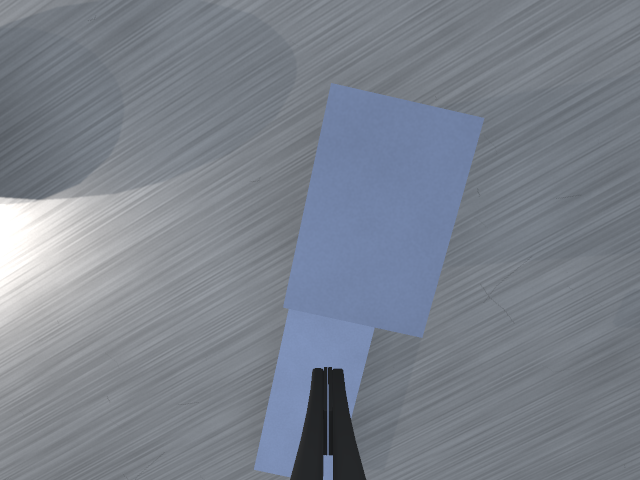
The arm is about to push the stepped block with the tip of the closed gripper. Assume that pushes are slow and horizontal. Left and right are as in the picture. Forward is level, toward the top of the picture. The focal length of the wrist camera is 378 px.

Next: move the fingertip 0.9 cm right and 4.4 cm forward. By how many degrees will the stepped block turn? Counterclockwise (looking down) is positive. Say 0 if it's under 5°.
0
